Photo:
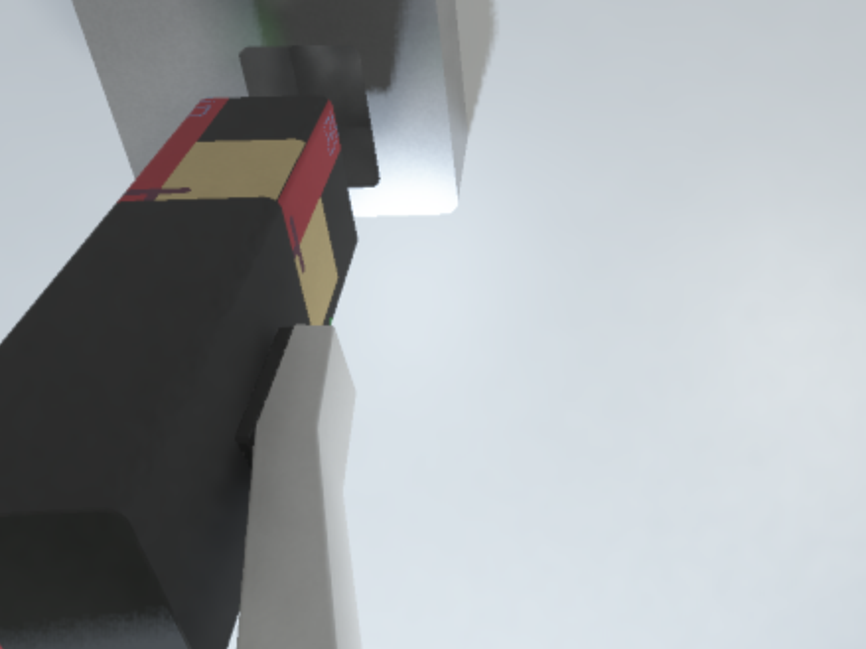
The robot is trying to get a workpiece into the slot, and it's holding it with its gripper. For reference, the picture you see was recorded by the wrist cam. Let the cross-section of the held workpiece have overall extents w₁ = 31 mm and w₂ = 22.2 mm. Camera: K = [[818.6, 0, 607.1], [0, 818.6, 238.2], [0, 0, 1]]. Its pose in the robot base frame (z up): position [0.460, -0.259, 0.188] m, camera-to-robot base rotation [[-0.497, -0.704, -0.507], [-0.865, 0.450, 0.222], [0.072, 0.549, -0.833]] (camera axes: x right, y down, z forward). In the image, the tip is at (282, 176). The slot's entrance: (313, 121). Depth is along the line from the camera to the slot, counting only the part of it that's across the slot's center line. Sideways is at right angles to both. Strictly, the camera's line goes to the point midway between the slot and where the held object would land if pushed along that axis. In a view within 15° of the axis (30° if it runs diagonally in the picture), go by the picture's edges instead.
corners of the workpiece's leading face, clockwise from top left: (195, 97), (330, 94), (359, 246), (239, 250)
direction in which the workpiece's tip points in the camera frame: [-0.08, -0.55, 0.83]
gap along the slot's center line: 2.4 cm
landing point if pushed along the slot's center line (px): (313, 119)
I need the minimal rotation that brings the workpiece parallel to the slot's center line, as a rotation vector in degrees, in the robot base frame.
[0, 0, 0]
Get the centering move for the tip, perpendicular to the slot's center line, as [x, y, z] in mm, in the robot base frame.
[-0.3, 0.2, 0.0]
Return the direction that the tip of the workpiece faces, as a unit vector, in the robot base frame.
[0.00, 0.00, -1.00]
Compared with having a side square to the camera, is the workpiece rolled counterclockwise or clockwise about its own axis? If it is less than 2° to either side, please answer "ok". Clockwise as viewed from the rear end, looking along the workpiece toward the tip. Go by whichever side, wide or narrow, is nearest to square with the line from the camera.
counterclockwise
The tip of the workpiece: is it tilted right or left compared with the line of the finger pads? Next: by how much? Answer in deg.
left, 5°
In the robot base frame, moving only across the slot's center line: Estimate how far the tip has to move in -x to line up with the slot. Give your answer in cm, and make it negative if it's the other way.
0.0
